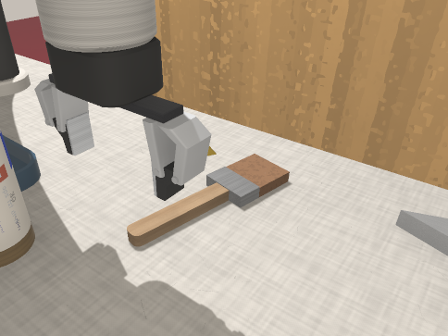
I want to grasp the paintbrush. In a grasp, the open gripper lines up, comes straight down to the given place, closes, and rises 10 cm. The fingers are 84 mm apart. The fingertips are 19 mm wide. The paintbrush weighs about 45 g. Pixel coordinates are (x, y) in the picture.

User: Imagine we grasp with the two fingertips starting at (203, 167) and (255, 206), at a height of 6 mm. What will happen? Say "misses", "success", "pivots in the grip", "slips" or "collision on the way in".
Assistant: success
